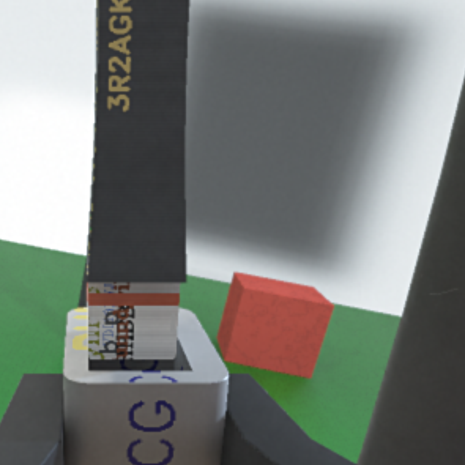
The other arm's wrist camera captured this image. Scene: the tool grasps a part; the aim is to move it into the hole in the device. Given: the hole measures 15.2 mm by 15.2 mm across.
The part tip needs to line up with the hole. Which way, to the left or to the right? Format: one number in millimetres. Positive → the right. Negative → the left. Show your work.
Leading end at (128, 343), hole at (135, 350)
Gap along the axis ≈ 0.2 mm
Pushed straight in, it lands at (128, 343)
Its miss has a component of 7.8 px to the left
Scale that way ≈ 6.23 px/mm
Offset = 7.8 / 6.23 = 1.3 mm
Final answer: 1.3

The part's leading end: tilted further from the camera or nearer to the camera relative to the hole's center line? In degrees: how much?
0°

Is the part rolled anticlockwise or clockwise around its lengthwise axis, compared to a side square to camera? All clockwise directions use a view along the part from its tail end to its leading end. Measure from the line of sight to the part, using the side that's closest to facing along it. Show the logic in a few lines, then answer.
Across its leading end, its midline runs from (89, 343) to (167, 343)
Square to the camera, that would run from (89, 341) to (167, 344)
So it's rolled about 5° anticlockwise
Final answer: Anticlockwise

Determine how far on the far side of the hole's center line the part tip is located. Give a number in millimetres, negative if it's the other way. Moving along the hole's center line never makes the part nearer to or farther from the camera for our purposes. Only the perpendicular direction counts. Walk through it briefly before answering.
Leading end at (128, 343), hole at (135, 350)
Gap along the axis ≈ 0.2 mm
Pushed straight in, it lands at (128, 343)
Its miss has a component of 6.4 px further from the camera
Scale that way ≈ 2.43 px/mm
Offset = 6.4 / 2.43 = 2.6 mm
Final answer: 2.6

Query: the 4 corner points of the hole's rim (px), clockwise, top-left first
(87, 333), (175, 333), (193, 371), (88, 371)

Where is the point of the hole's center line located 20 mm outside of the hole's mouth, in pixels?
(140, 225)

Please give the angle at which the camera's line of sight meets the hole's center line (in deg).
67°

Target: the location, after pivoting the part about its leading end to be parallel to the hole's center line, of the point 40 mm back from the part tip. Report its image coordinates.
(135, 80)

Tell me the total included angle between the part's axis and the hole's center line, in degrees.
0°
